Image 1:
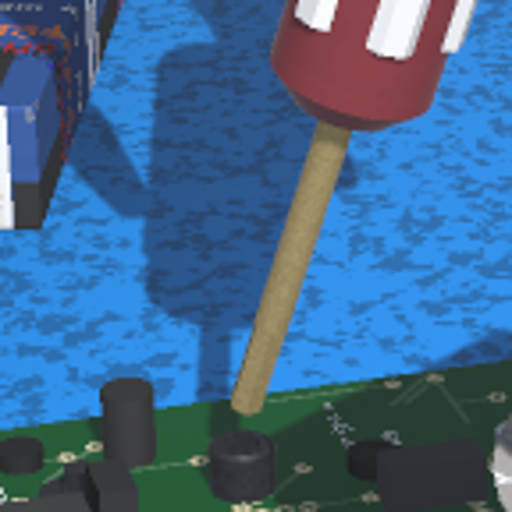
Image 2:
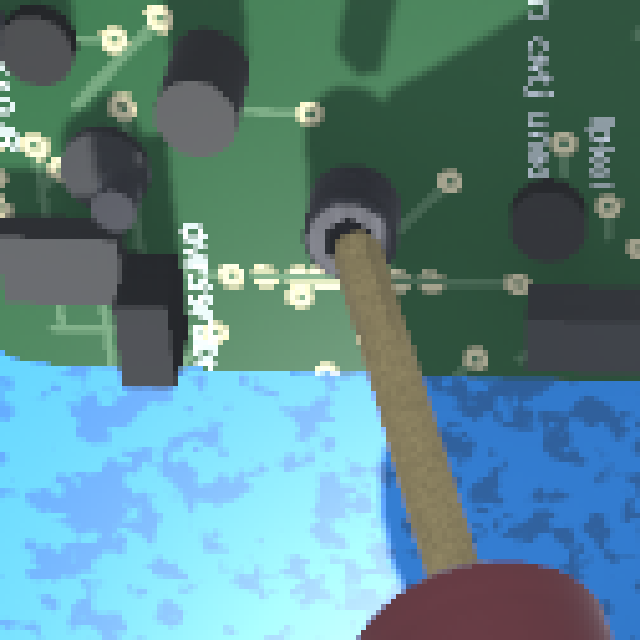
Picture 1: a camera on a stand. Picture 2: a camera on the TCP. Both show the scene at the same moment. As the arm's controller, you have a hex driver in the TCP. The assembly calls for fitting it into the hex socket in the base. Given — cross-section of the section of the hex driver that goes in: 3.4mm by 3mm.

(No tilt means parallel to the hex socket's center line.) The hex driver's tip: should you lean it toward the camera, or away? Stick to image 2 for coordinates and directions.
away
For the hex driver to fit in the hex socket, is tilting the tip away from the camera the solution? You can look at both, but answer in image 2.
Yes
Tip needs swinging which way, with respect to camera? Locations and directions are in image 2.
Away from the camera.
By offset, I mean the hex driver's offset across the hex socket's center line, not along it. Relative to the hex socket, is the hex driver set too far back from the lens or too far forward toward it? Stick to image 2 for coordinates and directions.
Too far forward toward the lens, 1.6 mm.
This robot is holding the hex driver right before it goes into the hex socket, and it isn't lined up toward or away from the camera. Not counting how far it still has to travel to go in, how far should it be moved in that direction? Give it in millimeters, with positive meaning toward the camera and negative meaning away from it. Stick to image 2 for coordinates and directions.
-1.6 mm
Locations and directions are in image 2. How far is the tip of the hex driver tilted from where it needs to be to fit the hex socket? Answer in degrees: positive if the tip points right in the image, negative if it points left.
-16°
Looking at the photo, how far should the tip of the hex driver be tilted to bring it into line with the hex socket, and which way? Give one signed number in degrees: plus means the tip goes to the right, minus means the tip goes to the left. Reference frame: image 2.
16°
